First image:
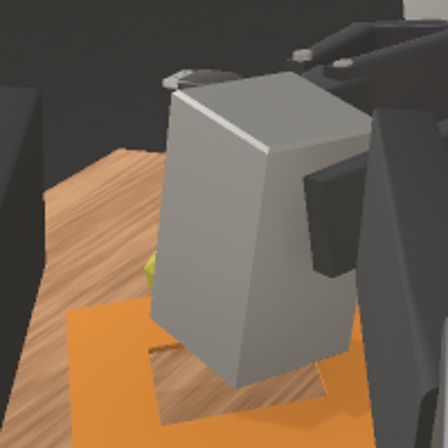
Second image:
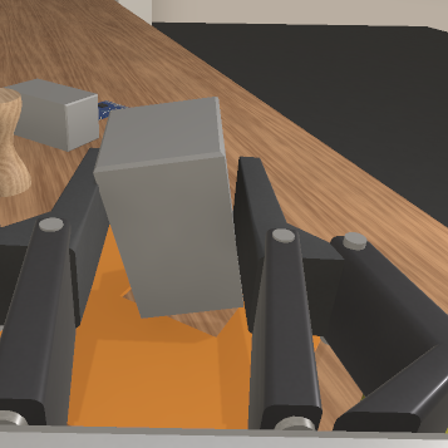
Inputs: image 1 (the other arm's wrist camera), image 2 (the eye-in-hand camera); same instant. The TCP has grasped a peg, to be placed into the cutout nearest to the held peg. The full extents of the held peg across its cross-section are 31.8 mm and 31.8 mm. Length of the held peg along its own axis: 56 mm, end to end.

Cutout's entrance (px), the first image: x=234, y=370
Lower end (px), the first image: x=248, y=337
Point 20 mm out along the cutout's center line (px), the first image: x=222, y=291
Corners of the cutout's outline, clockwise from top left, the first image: x=148, y=348, x=299, y=321, x=329, y=395, x=161, y=426
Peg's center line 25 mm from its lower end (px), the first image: x=262, y=239
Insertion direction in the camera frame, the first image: [0.10, 0.90, 0.43]
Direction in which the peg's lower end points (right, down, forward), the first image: [-0.14, 0.86, 0.48]
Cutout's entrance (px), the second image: x=193, y=286
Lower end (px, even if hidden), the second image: x=192, y=277
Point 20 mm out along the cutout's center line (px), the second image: x=197, y=237
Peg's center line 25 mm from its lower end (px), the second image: x=180, y=219
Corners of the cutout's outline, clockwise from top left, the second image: x=119, y=295, x=176, y=245, x=262, y=277, x=216, y=337
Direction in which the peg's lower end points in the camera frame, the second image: [0.12, 0.77, 0.62]
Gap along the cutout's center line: 6.9 mm
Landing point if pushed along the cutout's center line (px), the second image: x=191, y=293
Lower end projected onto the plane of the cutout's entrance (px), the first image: x=252, y=364

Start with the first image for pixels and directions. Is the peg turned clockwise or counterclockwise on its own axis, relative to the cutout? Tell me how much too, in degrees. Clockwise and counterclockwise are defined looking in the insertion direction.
30 degrees counterclockwise

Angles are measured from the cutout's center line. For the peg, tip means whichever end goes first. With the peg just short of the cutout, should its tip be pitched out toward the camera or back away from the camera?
Out toward the camera

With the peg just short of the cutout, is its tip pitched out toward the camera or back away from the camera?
Back away from the camera

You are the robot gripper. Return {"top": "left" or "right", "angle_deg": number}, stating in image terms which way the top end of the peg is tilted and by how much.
{"top": "right", "angle_deg": 13}

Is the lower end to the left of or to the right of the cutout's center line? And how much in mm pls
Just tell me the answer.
4.1 mm right

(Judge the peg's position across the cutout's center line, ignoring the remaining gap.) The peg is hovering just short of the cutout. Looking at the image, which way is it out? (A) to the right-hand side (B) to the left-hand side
A

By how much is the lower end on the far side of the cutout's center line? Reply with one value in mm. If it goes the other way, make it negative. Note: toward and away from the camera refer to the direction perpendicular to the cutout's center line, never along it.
1.7

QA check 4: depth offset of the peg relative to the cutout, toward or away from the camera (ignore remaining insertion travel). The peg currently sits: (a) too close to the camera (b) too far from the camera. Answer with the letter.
b
